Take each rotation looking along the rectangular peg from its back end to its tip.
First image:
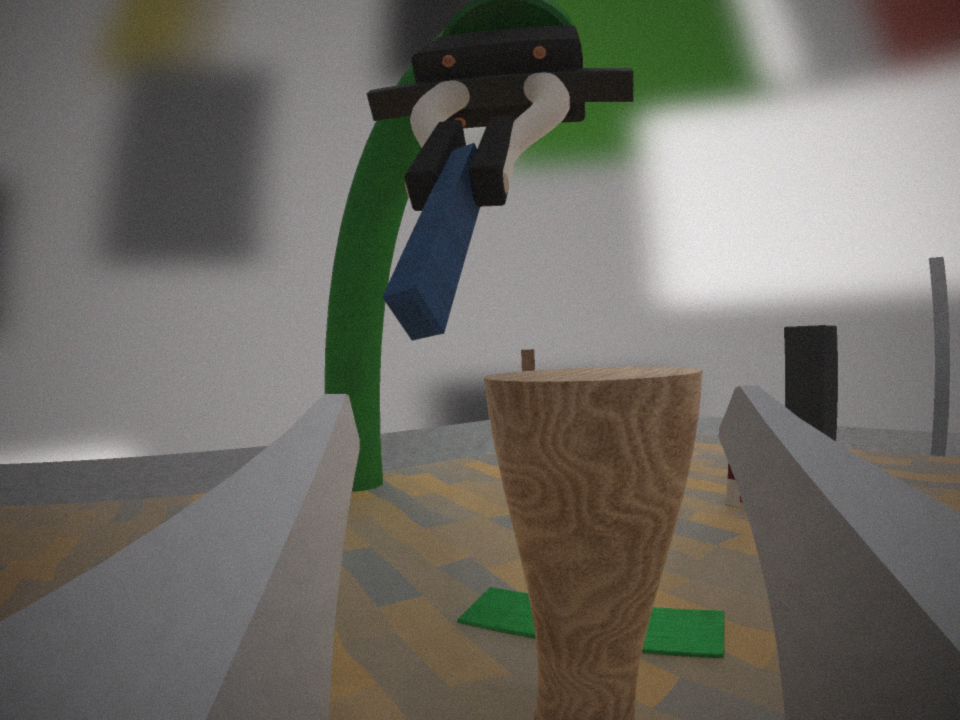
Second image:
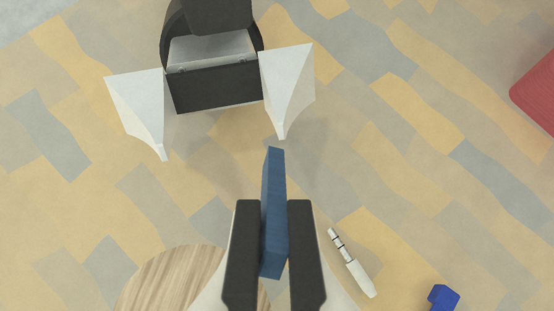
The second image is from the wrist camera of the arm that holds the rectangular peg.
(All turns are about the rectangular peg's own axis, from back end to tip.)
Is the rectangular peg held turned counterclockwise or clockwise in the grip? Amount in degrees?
15° clockwise
